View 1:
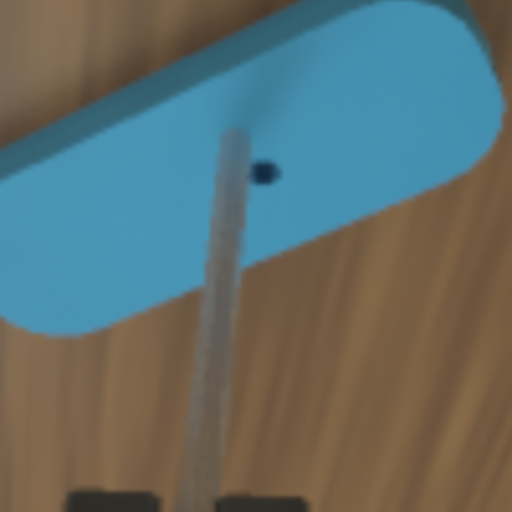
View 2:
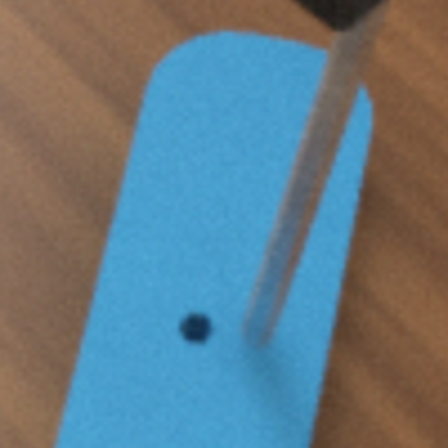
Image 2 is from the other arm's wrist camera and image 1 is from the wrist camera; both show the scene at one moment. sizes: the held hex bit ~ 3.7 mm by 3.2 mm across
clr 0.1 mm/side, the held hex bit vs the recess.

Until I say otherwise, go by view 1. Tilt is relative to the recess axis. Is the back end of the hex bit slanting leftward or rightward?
It slants leftward.
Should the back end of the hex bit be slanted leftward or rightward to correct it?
It should be slanted rightward.
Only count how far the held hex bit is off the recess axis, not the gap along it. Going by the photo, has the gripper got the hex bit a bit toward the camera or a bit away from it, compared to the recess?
A bit toward the camera, 5.5 mm.
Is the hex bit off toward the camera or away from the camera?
toward the camera
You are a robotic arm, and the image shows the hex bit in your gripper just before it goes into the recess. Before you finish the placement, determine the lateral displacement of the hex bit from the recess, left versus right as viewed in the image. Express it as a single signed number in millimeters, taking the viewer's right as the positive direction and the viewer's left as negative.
-3.0 mm
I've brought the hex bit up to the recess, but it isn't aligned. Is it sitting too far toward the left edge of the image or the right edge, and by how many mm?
The left edge, 3.0 mm
